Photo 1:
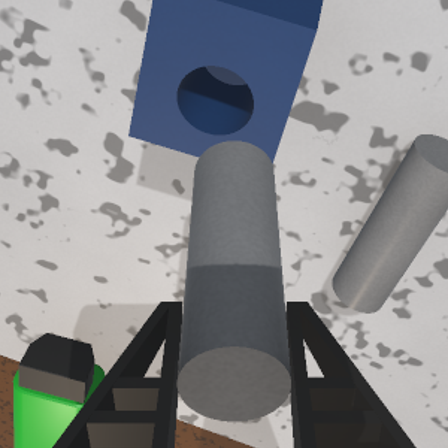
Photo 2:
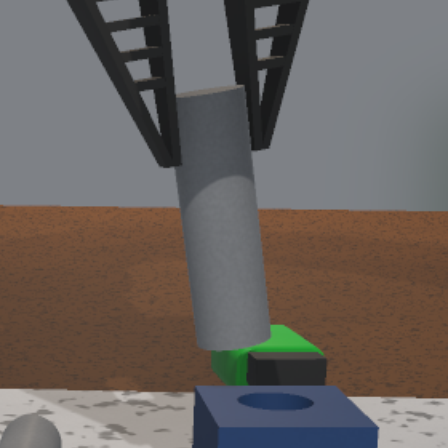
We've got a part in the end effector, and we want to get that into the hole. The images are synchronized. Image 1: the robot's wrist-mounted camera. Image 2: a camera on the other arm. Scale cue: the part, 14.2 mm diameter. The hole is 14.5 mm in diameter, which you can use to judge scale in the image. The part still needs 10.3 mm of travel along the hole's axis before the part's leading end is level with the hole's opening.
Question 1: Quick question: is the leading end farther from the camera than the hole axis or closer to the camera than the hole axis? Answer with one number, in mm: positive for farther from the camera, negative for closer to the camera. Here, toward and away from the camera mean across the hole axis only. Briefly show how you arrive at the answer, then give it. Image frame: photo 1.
Photo 1: leading end at (234, 174), hole at (215, 101)
Photo 2: leading end at (234, 340), hole at (275, 401)
Let g be the gap along the axis, d the offset away from photo 1's camera, and s the offset to the right in photo 1
s ≈ 7.7 mm
In photo 1 it looks 10.6 mm out along the axis: 0.52 g + 0.85 d - 0.05 s = 10.6
In photo 2 it looks 11.3 mm out along the axis: 0.97 g + 0.23 d - 0.03 s = 11.3
Solving: g = 10.3 mm, d = 6.6 mm
So: 6.6

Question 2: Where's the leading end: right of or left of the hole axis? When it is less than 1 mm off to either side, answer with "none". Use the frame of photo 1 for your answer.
Right

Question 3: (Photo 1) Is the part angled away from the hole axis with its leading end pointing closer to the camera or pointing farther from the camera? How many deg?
3° farther
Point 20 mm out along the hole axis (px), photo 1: (190, 161)
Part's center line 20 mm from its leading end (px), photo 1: (234, 248)
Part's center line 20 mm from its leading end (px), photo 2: (221, 236)
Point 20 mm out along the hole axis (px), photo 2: (282, 295)
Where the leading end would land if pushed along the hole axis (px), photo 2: (231, 392)
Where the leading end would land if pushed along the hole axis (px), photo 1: (243, 144)
